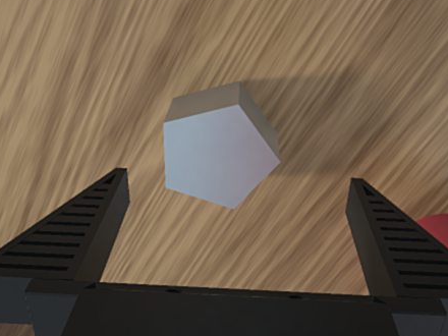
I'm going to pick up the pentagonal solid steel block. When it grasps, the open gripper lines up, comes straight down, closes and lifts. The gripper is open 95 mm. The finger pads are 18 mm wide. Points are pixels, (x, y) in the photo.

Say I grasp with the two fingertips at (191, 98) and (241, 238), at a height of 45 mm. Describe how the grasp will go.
The fingers miss it, and close on air.
